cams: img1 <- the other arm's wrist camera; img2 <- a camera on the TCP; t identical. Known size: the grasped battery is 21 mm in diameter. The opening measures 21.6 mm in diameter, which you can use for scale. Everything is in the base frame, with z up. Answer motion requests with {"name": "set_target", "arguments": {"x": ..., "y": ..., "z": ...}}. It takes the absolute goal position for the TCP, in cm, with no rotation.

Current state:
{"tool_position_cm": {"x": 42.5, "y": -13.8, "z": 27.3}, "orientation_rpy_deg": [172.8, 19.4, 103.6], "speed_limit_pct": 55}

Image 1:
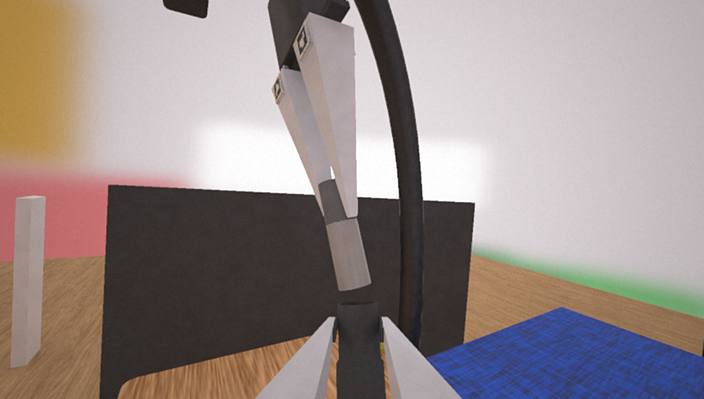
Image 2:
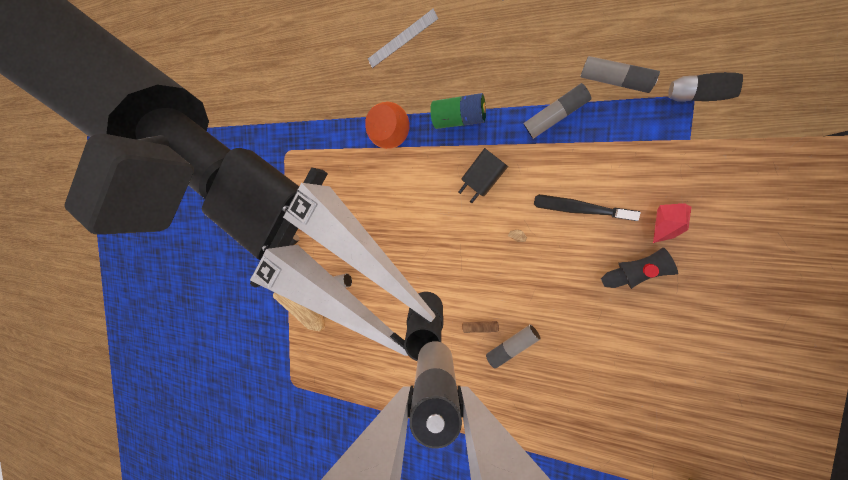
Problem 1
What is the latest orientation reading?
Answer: [172.8, 19.4, 103.6]
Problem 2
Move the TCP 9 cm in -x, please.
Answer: {"name": "set_target", "arguments": {"x": 33.5, "y": -13.8, "z": 27.3}}
